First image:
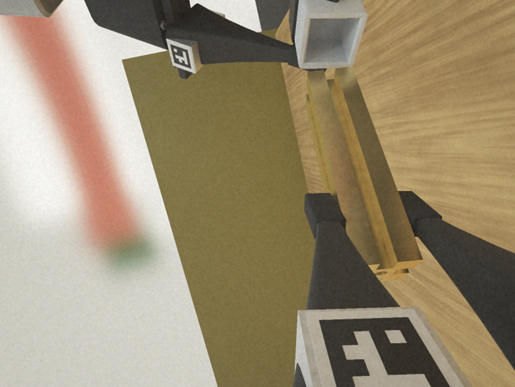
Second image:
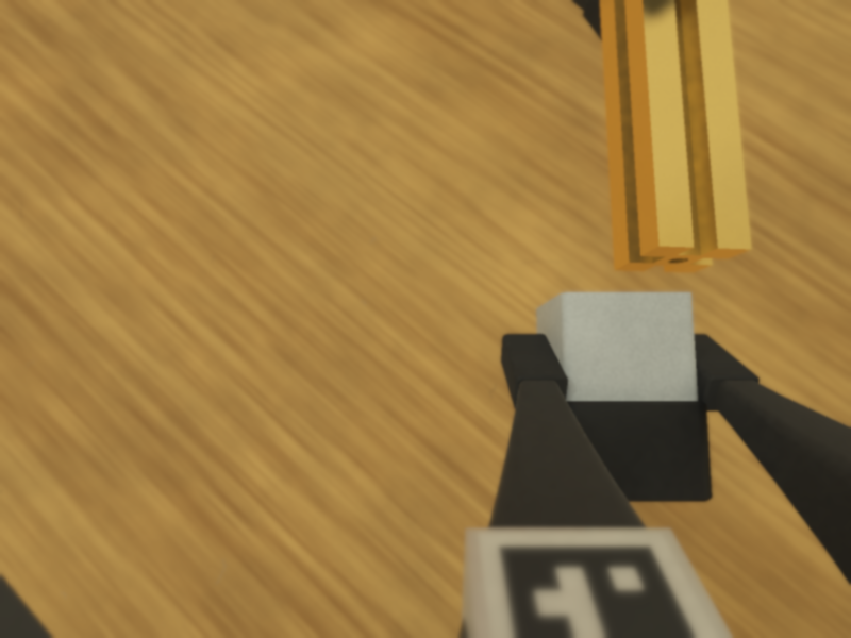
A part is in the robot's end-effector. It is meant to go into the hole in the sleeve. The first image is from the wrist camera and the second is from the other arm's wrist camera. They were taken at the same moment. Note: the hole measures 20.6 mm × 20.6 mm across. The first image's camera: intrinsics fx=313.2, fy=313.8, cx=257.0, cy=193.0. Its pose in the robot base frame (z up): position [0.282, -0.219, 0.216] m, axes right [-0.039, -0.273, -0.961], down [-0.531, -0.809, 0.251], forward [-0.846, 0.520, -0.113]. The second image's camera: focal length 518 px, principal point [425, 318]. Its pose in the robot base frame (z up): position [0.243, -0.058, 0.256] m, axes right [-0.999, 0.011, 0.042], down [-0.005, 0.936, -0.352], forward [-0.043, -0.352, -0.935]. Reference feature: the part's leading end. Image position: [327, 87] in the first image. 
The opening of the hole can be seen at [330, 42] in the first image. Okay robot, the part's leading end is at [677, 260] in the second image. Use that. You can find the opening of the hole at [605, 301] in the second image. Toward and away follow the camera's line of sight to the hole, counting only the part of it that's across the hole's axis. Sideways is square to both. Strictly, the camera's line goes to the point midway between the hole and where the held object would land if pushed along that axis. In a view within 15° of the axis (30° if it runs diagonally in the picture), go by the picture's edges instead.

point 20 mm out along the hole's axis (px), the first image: [338, 71]
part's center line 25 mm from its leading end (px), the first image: [338, 126]
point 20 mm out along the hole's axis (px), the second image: [602, 213]
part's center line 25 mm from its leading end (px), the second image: [670, 155]
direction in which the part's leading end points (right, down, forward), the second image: [-0.01, 0.99, -0.16]
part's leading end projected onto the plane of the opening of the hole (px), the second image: [680, 302]
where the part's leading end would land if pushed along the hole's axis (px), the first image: [324, 74]
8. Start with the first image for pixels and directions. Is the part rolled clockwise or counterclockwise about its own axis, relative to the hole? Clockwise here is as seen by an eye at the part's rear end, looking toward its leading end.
counterclockwise
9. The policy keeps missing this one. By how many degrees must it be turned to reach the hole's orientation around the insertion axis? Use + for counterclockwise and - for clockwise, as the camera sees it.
-5°
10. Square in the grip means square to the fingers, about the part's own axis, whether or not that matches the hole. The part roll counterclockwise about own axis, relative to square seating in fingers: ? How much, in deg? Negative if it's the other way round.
5
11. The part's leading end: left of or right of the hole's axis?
left
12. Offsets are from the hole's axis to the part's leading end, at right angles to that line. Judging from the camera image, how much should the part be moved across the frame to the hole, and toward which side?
6.1 mm toward the right
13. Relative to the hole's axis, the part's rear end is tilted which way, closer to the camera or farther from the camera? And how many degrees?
1° farther
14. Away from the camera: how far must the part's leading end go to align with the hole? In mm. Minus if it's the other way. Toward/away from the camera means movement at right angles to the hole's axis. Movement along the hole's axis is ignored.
-15.2
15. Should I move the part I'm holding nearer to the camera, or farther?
I should move it nearer.
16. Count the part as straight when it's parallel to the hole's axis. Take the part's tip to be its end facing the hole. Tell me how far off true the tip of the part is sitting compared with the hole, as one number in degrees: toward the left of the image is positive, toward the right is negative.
2°
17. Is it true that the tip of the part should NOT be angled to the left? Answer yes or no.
yes
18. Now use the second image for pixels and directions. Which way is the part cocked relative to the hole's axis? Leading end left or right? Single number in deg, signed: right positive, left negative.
1
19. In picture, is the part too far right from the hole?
Yes
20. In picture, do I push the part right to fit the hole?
No
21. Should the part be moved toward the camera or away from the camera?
toward the camera
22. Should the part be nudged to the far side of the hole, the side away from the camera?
No
